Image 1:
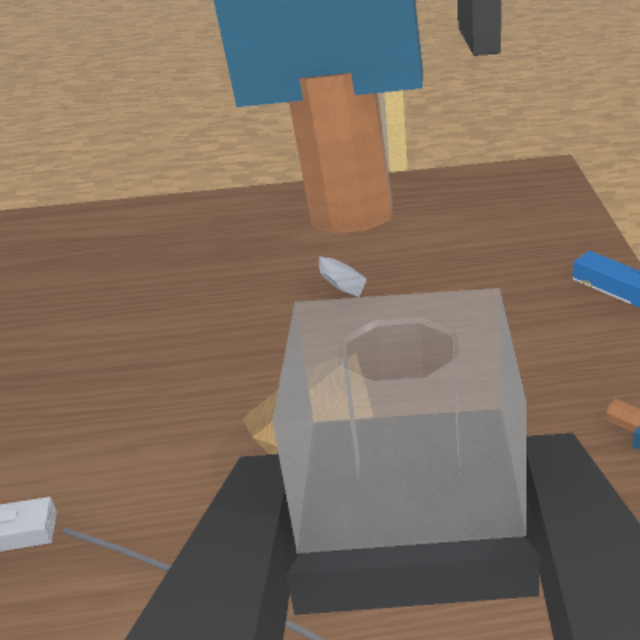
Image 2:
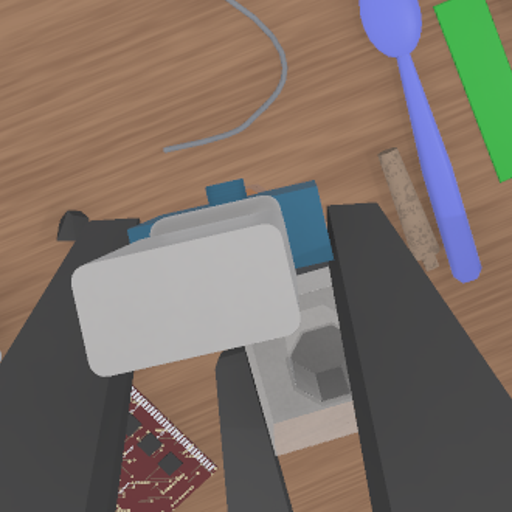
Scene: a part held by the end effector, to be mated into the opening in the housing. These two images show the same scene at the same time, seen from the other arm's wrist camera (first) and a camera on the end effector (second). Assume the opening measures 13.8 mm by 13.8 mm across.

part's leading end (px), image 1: [353, 218]
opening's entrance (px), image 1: [398, 346]
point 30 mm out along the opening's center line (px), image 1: [377, 107]
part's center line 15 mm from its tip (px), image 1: [337, 120]
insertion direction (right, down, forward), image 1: [0.04, 0.84, 0.54]
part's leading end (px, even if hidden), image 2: [251, 218]
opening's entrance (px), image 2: [327, 364]
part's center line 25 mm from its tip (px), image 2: [241, 230]
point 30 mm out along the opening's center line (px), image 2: [344, 417]
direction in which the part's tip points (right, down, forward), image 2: [0.02, 0.03, 1.00]
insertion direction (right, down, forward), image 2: [-0.04, -0.01, 1.00]
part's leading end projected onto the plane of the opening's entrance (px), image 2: [251, 215]
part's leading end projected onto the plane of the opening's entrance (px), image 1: [356, 247]
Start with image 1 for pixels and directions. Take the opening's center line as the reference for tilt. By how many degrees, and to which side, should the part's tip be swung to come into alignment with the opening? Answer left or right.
3 degrees, left
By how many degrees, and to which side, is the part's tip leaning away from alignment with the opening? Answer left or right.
3 degrees, right
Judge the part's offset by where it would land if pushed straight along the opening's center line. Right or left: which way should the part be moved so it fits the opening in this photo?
right
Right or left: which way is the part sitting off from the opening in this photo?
left
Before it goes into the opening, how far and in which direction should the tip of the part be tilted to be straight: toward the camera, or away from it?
3° away from the camera
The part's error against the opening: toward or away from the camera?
Away
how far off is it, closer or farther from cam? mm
farther, 31.8 mm
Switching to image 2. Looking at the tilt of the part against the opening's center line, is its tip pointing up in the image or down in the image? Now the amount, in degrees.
2° down
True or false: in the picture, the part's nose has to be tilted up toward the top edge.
True
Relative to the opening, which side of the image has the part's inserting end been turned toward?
Right
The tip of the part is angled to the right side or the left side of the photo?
It is angled to the right side.
